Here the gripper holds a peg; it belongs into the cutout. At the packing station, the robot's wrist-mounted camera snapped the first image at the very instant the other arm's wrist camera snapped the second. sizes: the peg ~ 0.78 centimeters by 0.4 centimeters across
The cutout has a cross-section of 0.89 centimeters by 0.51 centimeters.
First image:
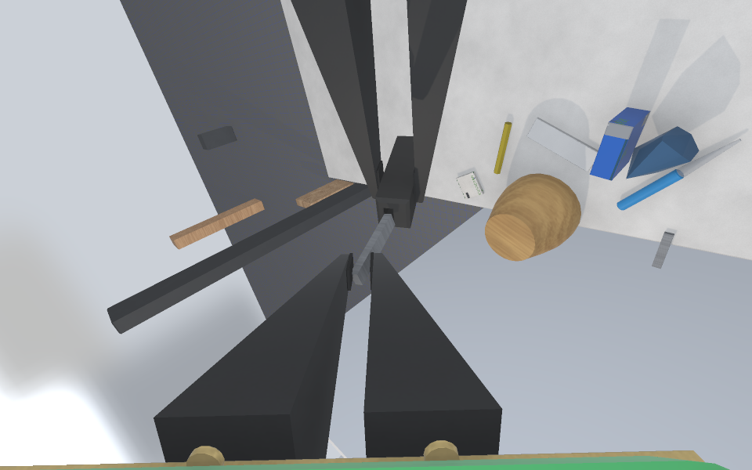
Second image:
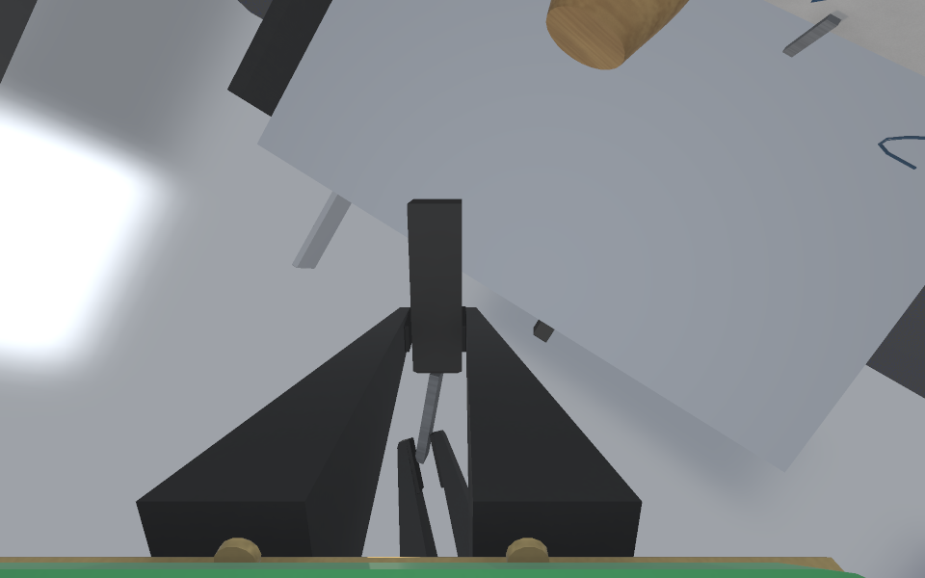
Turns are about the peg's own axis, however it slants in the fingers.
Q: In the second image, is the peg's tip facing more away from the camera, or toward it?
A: toward
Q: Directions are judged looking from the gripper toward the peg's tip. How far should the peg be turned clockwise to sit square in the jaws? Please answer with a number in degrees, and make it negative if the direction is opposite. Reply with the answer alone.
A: 17
